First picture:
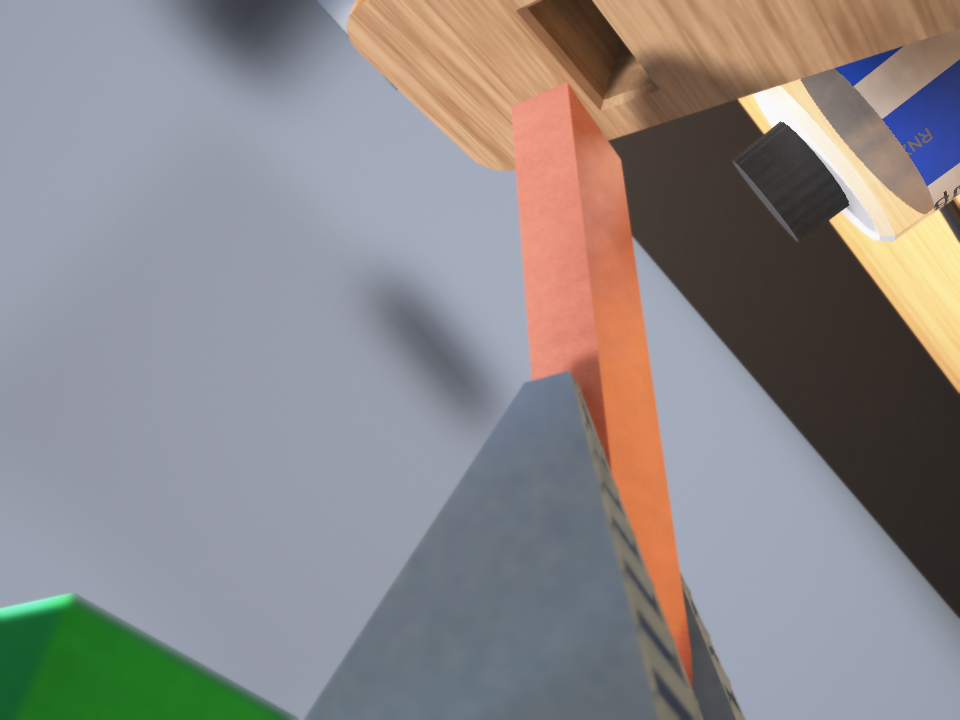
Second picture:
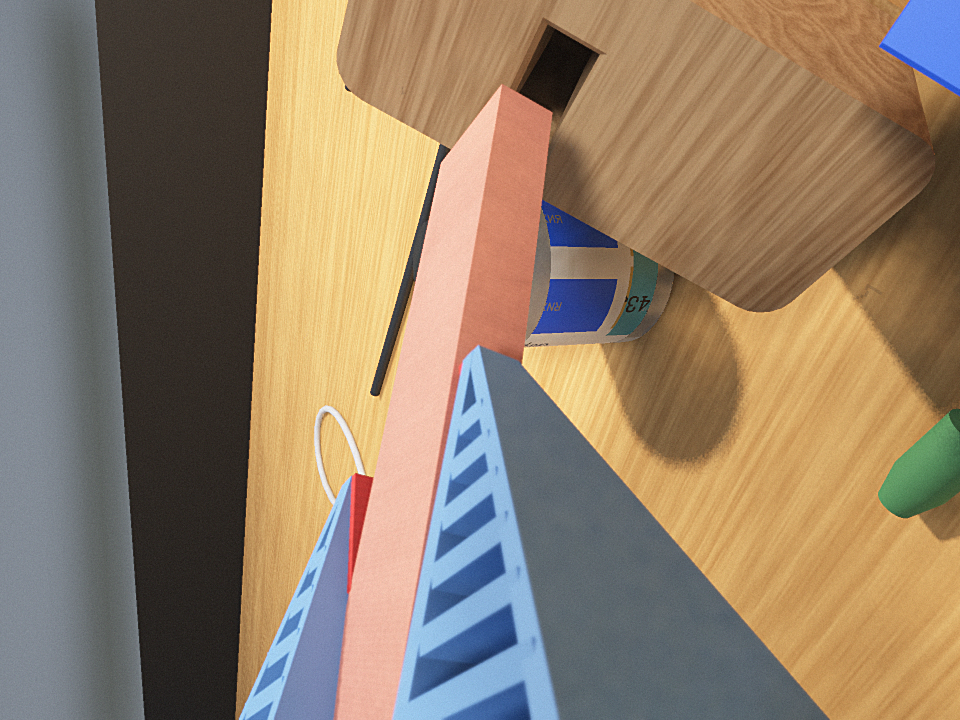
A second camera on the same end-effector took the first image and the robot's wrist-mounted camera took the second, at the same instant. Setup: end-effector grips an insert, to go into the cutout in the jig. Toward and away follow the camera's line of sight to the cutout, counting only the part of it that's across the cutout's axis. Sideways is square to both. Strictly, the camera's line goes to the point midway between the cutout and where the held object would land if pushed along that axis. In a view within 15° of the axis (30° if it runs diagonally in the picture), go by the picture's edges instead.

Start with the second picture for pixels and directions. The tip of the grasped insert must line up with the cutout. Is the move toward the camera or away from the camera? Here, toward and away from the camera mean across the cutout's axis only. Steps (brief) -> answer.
The second picture: leading end at (494, 134), cutout at (543, 97)
The first picture: leading end at (568, 128), cutout at (590, 51)
Let g be the gap along the axis, d the offset away from the second picture's camera, and s the offset to the right in the second picture
s ≈ -4.0 mm
In the second picture it looks 8.1 mm out along the axis: 0.48 g + 0.88 d + 0.03 s = 8.1
In the first picture it looks 10.9 mm out along the axis: 0.71 g + 0.5 d - 0.48 s = 10.9
Solving: g = 9.9 mm, d = 4.0 mm
Final answer: Toward
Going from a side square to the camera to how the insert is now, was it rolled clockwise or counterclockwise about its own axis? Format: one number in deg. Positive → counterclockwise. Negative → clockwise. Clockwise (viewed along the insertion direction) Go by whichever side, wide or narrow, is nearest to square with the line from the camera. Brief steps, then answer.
Across its leading end, its midline runs from (476, 124) to (511, 143)
Square to the camera, that would run from (474, 130) to (514, 137)
So it's rolled about 23° clockwise
Final answer: -23
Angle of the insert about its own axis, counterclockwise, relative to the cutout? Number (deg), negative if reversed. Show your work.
Across its leading end, its midline runs from (476, 124) to (511, 143)
Matched to the cutout, that would run from (475, 127) to (513, 140)
So it's rolled about 11° clockwise
Final answer: -11
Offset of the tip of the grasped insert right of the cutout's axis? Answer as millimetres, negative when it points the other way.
-4.0
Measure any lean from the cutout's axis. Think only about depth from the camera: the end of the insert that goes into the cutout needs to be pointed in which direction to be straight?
Away from the camera
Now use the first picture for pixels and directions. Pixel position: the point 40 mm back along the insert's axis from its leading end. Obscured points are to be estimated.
(596, 379)
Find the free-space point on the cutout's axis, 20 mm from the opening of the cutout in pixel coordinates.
(559, 161)
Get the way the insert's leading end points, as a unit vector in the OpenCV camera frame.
[-0.05, -0.91, 0.41]
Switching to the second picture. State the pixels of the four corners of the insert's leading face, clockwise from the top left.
(505, 87), (542, 108), (484, 174), (451, 157)
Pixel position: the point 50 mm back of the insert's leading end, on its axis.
(442, 436)
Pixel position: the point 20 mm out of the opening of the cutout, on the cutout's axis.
(509, 162)
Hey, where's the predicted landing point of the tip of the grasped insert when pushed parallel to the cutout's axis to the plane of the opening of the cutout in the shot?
(511, 104)
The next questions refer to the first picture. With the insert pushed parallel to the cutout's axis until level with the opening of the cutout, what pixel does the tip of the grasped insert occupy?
(582, 78)
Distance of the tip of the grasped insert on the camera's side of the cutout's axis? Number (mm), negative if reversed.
-5.7
